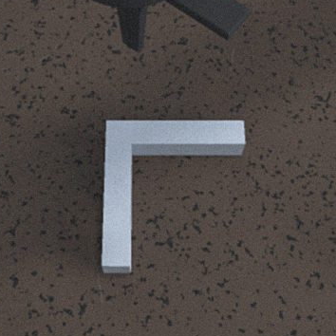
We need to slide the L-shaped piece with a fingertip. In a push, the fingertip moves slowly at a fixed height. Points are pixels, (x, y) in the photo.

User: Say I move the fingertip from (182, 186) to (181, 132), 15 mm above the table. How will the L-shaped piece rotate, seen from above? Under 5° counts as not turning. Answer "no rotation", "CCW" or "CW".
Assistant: CCW
